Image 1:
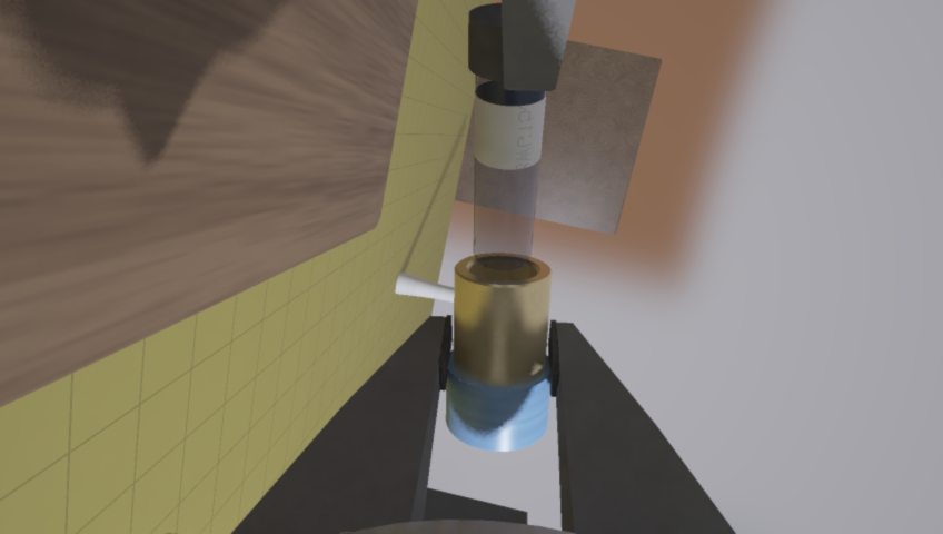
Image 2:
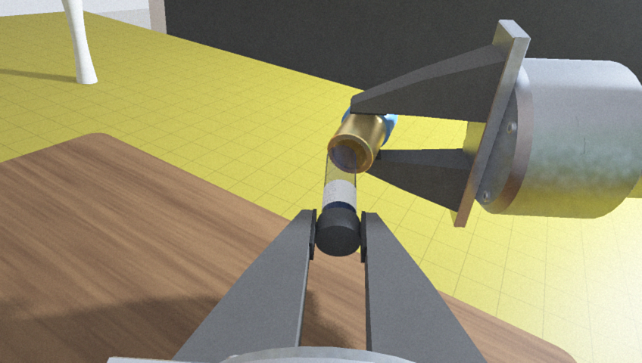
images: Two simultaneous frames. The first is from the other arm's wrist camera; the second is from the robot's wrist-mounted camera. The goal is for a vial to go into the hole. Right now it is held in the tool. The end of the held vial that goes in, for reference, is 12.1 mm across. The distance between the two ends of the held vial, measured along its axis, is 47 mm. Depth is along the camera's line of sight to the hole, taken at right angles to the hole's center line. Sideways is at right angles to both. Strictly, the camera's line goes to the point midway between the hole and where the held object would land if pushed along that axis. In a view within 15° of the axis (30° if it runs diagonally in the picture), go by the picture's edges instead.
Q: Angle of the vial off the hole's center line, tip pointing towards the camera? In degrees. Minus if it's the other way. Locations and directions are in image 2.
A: -8

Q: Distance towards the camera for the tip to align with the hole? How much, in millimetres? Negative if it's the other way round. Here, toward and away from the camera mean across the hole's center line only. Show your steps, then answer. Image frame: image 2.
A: Image 2: tip at (341,156), hole at (349,154)
Image 1: tip at (502,254), hole at (503,267)
Let g be the gap along the axis, d the offset away from image 2's camera, and s the offset to the right in image 2
s ≈ -2.5 mm
In image 2 it looks 2.2 mm out along the axis: 0.62 g + 0.78 d + 0.01 s = 2.2
In image 1 it looks 2.7 mm out along the axis: 0.94 g + 0.13 d - 0.31 s = 2.7
Solving: g = 1.9 mm, d = 1.4 mm
Final answer: 1.4

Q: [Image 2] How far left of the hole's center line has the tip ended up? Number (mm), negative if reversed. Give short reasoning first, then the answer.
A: Tip at (341,156), hole at (349,154)
Gap along the axis ≈ 1.8 mm
Pushed straight in, it lands at (342,153)
Its miss has a component of 6.1 px left
Scale that way ≈ 2.42 px/mm
Offset = 6.1 / 2.42 = 2.5 mm
Final answer: 2.5

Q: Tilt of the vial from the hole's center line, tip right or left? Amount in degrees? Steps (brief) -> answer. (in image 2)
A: Tip at (341,156)
30 mm back along its center line: (339,205)
If it were straight, that would be at (313,201)
The difference has a component of 24.2 px right
At about 2.83 px/mm, that's 24.2 / 2.83 = 8.6 mm
Its tail end leans asin(8.6 / 30) = 17° that way, so its tip points left
Final answer: left, 17°
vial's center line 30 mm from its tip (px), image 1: (509,117)
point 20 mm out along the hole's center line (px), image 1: (507,169)
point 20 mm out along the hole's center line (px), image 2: (332,183)
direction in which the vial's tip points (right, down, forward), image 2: [0.06, -0.63, 0.78]
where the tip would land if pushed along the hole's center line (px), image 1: (501,262)
